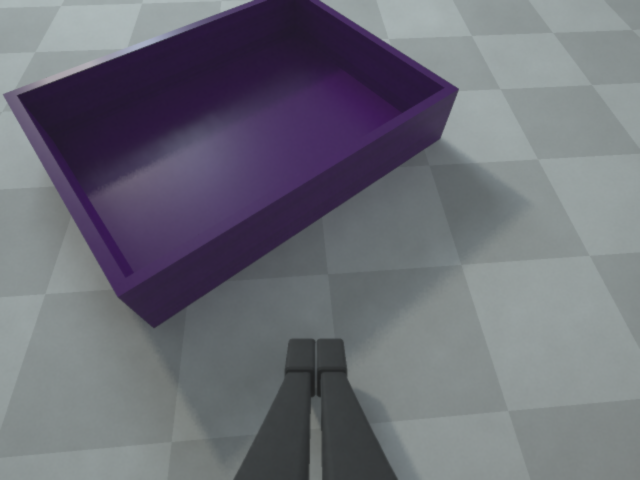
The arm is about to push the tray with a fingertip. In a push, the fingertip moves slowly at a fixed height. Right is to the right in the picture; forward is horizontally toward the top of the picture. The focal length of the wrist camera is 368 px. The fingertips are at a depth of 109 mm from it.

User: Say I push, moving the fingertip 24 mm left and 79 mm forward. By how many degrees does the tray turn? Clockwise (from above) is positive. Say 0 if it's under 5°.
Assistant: 0

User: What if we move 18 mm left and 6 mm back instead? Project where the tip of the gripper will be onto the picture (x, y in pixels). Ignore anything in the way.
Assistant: (254, 374)

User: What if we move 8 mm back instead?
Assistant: (316, 381)

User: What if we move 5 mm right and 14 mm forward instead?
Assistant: (331, 306)
